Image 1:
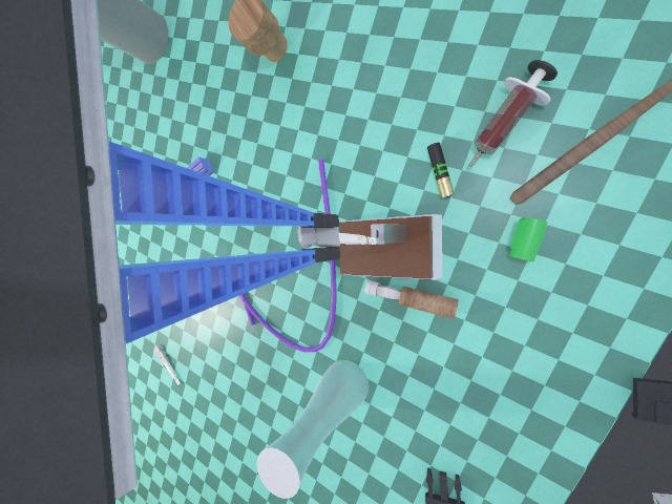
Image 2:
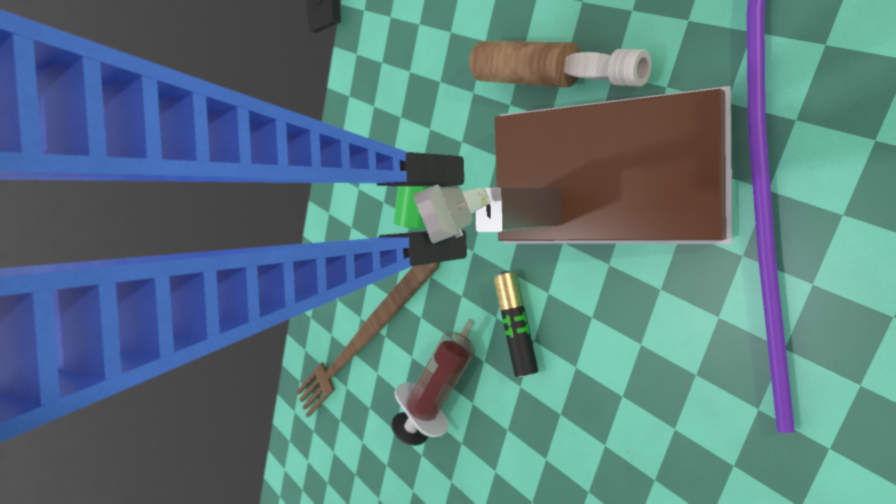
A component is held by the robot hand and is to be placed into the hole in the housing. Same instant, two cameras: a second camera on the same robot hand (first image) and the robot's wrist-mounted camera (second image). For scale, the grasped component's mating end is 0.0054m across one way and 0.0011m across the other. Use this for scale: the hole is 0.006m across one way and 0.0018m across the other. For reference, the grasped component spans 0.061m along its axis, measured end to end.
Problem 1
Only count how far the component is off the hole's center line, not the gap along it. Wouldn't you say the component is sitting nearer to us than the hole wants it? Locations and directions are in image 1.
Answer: No
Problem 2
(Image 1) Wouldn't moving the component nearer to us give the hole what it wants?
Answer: Yes
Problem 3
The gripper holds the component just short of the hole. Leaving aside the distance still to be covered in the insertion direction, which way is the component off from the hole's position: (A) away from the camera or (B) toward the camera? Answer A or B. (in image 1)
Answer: A
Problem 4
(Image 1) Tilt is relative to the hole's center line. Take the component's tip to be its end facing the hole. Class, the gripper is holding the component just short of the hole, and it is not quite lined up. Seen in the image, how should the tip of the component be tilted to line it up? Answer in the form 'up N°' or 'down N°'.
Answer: up 5.3°
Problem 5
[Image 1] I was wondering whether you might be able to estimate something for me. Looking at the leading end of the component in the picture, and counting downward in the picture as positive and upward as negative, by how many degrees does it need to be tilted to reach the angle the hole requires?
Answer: -5.3°
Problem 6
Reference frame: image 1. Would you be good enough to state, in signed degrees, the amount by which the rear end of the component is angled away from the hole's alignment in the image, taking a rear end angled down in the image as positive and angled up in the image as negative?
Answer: -5.3°
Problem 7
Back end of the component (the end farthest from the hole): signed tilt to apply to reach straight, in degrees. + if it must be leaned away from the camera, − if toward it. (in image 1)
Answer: -18.3°
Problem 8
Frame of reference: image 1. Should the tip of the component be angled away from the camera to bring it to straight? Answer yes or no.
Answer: yes
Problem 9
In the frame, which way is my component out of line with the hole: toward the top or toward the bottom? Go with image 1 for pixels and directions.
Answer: bottom
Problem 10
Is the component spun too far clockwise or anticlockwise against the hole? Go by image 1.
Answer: anticlockwise
